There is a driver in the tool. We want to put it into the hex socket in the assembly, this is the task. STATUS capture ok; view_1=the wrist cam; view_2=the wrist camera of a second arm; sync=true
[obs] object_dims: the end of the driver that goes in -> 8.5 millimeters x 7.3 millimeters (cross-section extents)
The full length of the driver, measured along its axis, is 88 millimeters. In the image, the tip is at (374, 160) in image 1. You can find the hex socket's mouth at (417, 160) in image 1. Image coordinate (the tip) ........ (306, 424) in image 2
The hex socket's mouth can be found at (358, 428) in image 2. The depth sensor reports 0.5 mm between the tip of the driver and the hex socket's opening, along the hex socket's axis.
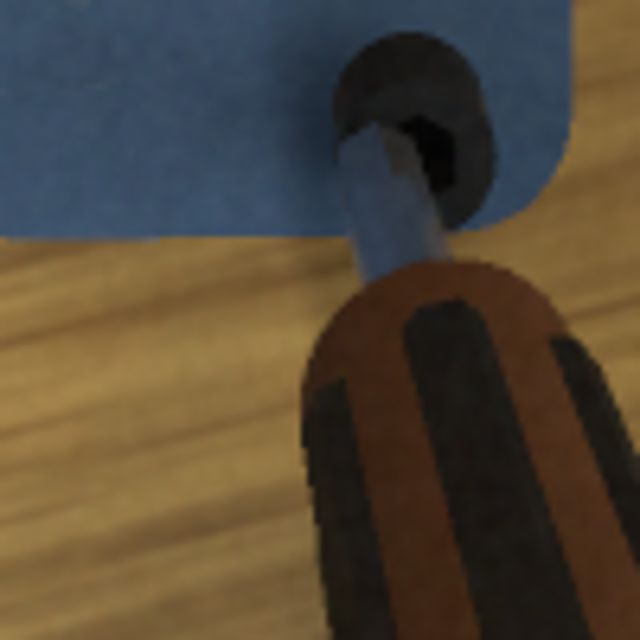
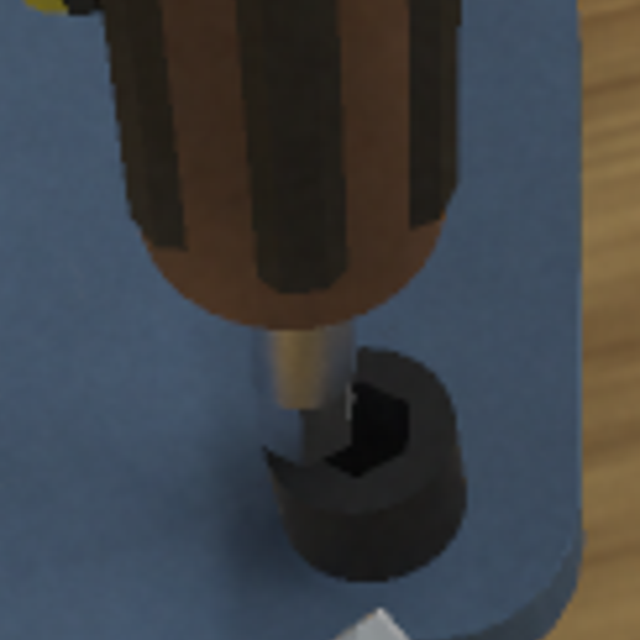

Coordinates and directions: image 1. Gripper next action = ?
Tilt the driver's tail end 5 degrees left and 4 degrees closer to the camera, pivoting on its tip. Shift the driver 4.1 mm right and 0.9 mm farther from the camera. Then slide it straight in.
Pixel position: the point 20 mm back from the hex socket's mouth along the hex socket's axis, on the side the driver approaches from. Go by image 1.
(437, 273)
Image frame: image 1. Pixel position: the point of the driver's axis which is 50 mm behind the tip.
(484, 547)
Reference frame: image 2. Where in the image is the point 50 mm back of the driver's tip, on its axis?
(284, 70)
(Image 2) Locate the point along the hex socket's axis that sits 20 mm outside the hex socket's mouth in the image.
(330, 288)
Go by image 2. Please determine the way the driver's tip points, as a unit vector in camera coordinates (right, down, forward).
[-0.06, 0.56, 0.83]
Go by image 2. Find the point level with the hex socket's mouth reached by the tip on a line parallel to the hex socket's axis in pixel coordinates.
(306, 427)
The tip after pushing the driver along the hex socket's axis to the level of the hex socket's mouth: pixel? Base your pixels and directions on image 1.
(374, 158)
